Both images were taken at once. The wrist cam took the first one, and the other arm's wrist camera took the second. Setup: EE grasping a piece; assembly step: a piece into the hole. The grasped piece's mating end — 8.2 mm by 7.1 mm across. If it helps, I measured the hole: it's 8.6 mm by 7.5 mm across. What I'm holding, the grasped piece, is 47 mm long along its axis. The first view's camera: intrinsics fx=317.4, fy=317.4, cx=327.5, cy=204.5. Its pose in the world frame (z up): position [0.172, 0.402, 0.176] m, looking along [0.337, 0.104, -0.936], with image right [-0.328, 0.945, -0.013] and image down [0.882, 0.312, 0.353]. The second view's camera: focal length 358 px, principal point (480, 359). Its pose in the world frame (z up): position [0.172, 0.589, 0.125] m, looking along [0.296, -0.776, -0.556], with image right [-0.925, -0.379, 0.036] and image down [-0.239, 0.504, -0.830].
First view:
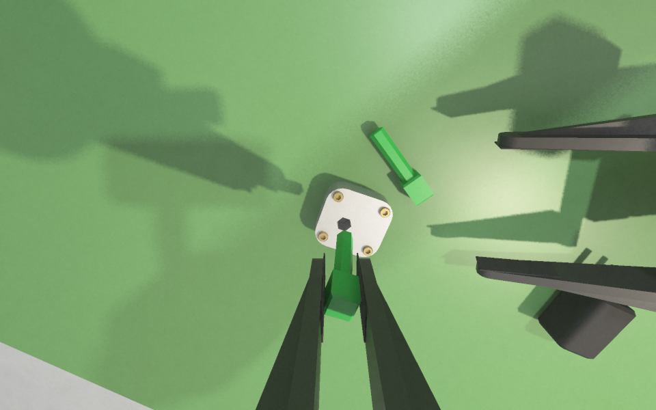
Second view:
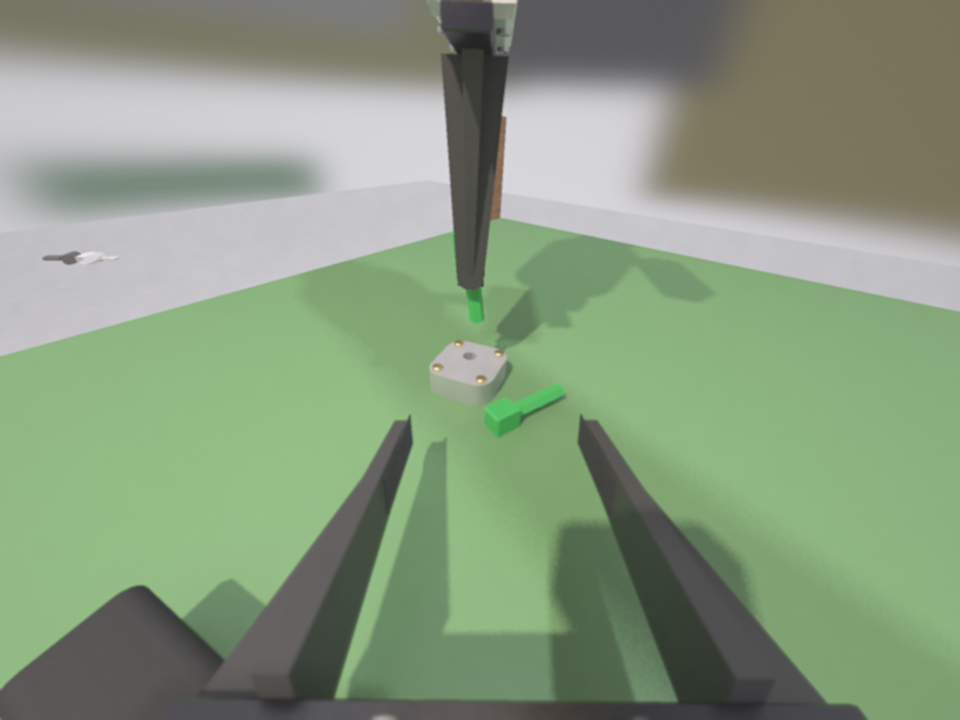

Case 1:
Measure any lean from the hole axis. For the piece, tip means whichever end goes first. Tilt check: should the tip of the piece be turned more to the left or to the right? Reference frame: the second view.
left
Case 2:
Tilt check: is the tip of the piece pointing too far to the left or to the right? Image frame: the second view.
right
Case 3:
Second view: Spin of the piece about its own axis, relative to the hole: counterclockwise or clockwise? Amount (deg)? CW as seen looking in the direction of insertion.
Counterclockwise, 1 degree
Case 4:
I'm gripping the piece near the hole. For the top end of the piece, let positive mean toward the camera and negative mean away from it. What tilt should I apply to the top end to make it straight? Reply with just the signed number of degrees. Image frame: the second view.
4
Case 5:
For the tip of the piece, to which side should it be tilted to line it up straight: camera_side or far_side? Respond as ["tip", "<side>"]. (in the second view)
["tip", "far_side"]
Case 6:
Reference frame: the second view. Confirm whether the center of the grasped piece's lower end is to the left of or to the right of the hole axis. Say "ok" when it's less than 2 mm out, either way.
Right
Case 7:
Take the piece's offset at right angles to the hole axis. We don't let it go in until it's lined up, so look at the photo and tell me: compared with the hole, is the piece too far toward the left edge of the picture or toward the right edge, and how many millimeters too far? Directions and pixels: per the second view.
Toward the right edge, 4 mm
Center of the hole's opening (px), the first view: (344, 224)
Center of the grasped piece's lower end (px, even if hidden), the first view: (345, 236)
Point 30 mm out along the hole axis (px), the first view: (346, 250)
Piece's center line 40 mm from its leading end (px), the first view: (341, 296)
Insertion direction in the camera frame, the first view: [0.01, -0.35, 0.94]
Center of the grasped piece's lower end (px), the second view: (477, 320)
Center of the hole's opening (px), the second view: (469, 356)
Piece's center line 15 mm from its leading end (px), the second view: (474, 294)
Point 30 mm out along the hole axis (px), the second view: (470, 307)
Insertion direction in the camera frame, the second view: [-0.04, 0.83, 0.56]
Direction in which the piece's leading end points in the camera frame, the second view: [0.10, 0.86, 0.49]
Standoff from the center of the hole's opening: 22 mm
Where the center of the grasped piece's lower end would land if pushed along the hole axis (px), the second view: (476, 356)
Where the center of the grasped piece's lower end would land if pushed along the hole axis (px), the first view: (343, 218)
